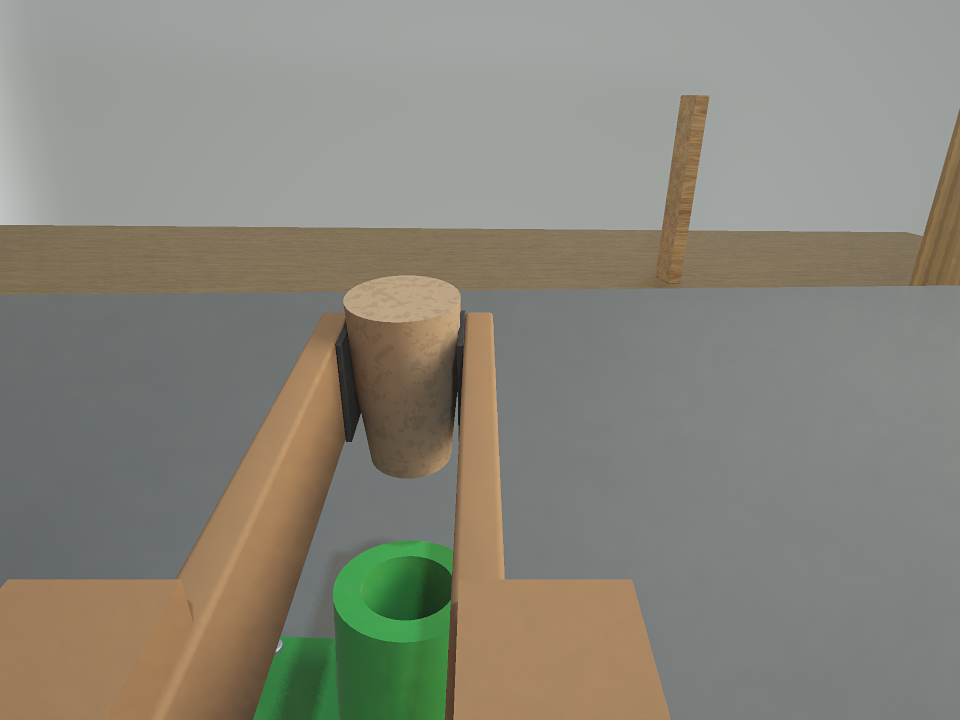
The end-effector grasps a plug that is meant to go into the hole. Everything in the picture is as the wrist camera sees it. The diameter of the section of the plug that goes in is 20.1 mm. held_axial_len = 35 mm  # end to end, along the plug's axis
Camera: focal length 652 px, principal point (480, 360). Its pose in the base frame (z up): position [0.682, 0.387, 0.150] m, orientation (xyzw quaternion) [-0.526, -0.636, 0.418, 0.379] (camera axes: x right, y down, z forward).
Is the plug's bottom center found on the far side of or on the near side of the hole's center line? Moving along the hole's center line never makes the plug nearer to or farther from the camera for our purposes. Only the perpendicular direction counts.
far side
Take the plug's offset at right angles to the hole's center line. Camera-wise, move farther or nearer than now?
Nearer
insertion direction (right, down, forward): [-0.04, 0.93, 0.36]
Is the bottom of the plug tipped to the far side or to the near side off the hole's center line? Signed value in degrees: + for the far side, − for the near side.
8
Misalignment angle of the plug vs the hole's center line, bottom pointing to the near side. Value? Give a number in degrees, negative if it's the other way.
-8
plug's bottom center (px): (411, 453)
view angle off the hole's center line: 50 degrees
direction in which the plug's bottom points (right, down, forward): [0.00, 0.87, 0.49]
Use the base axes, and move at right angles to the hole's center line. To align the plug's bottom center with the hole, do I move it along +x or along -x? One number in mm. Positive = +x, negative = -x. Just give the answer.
4.4
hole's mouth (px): (408, 586)
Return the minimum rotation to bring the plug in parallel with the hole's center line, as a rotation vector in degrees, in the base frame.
[-1, -8, 0]
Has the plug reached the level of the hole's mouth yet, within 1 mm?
no
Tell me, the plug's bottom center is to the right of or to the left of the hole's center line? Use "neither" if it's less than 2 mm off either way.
neither
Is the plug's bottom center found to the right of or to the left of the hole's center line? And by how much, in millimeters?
right, 0.6 mm
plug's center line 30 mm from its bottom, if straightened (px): (411, 316)
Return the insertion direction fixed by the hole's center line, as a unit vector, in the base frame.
[0.00, 0.00, -1.00]
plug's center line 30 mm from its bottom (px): (403, 323)
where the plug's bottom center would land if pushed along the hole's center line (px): (410, 572)
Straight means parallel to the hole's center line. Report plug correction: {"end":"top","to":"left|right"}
{"end":"top","to":"right"}
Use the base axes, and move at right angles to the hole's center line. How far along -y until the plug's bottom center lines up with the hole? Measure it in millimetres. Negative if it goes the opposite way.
-0.5
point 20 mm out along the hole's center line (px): (408, 509)
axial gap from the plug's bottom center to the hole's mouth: 30.8 mm
